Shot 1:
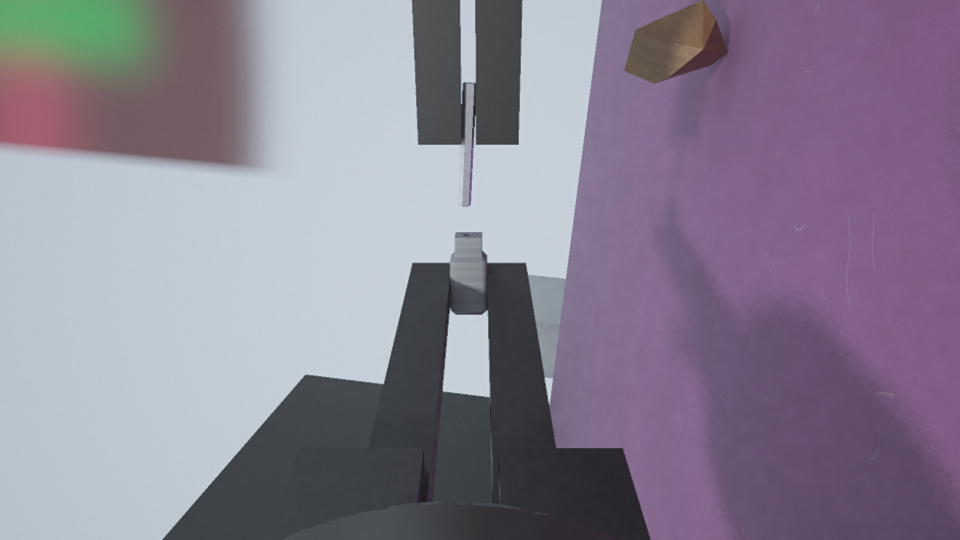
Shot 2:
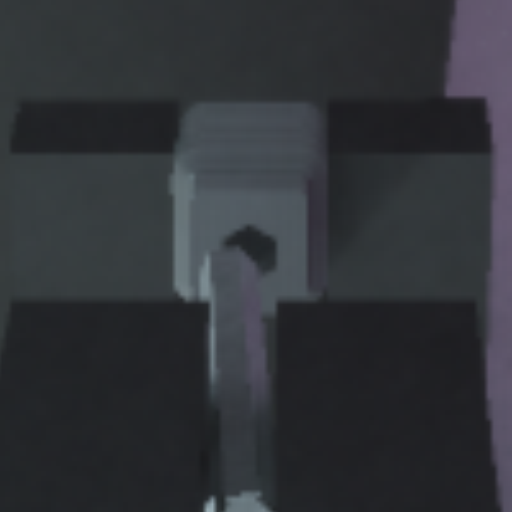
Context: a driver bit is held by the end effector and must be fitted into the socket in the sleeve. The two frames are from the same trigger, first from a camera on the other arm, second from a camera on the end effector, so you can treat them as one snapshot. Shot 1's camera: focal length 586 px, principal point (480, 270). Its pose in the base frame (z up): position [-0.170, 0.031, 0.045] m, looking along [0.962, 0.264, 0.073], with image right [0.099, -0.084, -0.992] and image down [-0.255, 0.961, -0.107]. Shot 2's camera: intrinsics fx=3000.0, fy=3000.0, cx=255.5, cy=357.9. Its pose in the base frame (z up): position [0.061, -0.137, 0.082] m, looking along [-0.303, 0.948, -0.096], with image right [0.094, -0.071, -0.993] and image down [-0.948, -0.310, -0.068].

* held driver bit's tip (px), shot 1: (464, 205)
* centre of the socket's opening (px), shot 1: (468, 234)
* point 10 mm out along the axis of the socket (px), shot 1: (468, 201)
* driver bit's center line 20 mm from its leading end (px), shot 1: (467, 138)
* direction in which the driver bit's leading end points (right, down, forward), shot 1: [-0.05, 0.92, 0.39]
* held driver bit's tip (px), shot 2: (228, 270)
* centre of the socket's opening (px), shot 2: (249, 254)
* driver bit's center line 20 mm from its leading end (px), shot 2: (237, 402)
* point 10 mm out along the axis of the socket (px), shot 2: (246, 293)
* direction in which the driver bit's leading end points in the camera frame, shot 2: [-0.04, -0.44, 0.90]
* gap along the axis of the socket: 9 mm
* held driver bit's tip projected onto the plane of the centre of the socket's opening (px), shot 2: (230, 236)
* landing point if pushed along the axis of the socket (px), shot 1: (464, 234)
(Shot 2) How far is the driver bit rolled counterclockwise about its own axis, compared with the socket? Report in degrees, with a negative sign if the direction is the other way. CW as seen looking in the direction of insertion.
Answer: -20
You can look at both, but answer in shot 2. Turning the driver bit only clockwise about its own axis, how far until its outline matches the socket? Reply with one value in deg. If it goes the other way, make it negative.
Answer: -20
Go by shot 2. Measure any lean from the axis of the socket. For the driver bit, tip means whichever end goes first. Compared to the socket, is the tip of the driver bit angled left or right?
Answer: Left.
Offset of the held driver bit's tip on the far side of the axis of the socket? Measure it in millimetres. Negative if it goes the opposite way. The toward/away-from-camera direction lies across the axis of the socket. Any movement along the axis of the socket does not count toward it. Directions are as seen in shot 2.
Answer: -1
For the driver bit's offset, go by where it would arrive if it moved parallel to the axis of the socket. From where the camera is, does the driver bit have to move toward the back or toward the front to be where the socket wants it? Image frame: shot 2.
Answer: back
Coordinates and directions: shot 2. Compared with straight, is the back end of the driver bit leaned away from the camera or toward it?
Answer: Away from the camera
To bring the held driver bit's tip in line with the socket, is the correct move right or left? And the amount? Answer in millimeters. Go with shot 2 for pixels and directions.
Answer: 1 mm right
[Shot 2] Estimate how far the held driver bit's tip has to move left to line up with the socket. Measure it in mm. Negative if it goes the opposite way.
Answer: -1
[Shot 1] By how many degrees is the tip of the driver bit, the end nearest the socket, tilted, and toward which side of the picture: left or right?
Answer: 3° to the left
